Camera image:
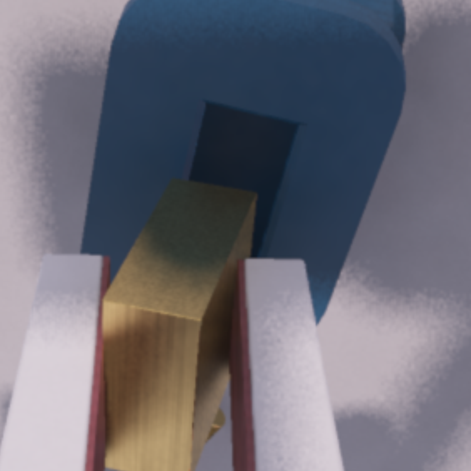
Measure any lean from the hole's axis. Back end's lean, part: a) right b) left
b
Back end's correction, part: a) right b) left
a
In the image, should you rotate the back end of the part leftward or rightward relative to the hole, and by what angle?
Rightward, 8°
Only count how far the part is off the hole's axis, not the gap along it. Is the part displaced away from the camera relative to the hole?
Yes
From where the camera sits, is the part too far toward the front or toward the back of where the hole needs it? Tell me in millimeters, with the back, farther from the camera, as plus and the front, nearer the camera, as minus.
+6.3 mm
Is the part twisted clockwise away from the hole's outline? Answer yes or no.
No
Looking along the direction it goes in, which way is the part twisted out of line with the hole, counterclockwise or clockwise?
It's twisted 9° counterclockwise out of line.
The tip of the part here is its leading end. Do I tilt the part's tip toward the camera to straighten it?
Yes.
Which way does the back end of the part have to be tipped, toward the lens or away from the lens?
Away from the lens
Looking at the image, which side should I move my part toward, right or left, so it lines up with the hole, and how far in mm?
Right, 1.1 mm
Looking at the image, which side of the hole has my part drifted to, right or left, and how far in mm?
Left, 1.1 mm
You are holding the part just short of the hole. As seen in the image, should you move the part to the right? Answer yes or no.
Yes
